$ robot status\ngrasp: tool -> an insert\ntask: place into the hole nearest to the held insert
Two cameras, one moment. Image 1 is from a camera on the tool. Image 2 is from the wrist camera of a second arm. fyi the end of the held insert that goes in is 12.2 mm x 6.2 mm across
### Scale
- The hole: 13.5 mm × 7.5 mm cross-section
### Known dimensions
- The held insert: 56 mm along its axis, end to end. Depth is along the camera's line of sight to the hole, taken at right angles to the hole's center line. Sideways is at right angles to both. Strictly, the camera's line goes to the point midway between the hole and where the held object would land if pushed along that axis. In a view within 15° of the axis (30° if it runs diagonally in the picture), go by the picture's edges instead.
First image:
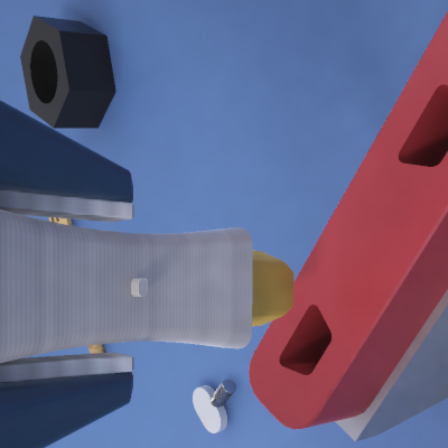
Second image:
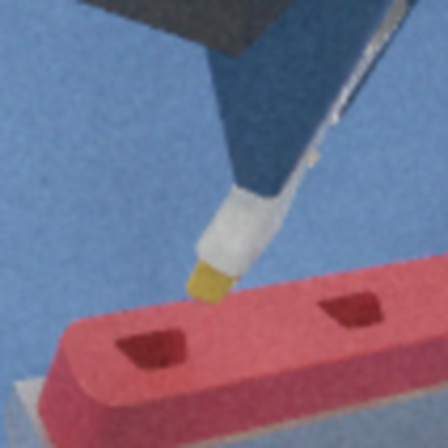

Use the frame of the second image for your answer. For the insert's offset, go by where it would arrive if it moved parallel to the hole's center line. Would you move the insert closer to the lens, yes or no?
Yes

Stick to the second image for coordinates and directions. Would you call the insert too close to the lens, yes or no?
No

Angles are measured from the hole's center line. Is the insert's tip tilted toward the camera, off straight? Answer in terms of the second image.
No.

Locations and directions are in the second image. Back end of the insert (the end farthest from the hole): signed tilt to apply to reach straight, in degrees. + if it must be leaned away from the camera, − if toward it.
2°

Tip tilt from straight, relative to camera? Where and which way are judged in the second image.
2° away from the camera.

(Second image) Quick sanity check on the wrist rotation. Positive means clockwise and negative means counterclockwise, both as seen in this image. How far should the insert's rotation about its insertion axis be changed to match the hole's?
34°

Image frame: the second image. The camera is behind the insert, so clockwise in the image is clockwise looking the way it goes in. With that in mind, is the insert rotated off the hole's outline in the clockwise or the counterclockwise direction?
It's rotated off in the counterclockwise direction.

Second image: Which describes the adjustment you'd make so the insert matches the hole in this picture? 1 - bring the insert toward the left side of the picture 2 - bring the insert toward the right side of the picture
1

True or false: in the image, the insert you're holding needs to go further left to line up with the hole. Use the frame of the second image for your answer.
True
